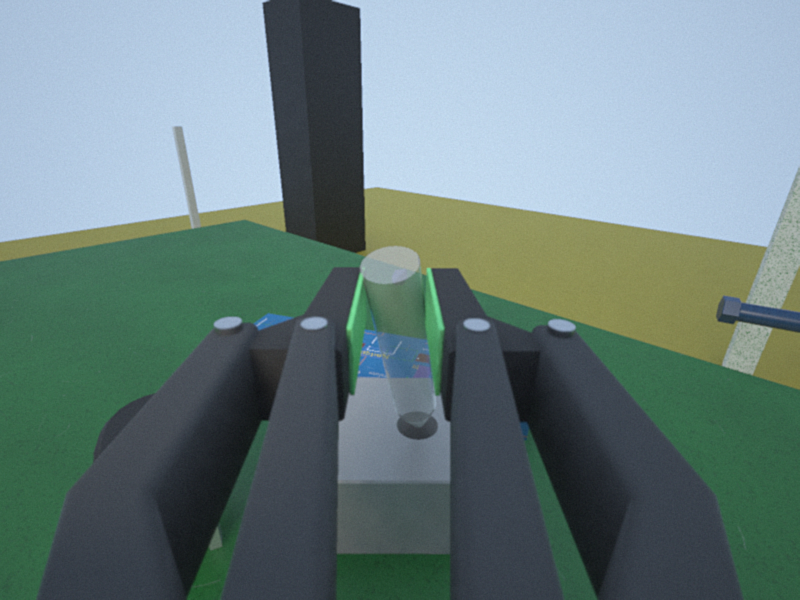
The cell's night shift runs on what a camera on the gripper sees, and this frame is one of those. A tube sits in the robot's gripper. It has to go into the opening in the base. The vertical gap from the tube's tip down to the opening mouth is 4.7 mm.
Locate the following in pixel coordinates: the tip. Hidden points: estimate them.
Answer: (418, 422)
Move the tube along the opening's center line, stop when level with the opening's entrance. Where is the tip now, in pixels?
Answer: (418, 432)
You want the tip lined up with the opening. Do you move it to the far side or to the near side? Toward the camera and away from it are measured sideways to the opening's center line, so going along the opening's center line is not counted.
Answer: far side
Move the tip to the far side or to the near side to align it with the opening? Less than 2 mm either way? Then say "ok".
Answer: far side
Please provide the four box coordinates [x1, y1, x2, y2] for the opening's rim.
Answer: [396, 411, 438, 439]
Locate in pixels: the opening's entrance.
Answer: (417, 424)
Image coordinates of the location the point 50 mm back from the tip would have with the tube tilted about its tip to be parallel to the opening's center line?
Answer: (423, 302)
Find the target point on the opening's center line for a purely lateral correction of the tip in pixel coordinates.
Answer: (417, 415)
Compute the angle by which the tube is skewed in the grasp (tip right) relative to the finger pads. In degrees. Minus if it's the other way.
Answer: 8
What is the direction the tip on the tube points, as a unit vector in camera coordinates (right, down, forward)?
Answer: [0.13, 0.73, 0.67]
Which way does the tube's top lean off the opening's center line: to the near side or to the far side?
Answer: near side
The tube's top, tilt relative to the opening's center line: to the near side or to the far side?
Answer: near side
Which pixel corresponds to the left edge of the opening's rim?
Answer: (396, 423)
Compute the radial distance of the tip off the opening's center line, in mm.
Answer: 4 mm
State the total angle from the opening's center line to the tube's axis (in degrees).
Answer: 20°
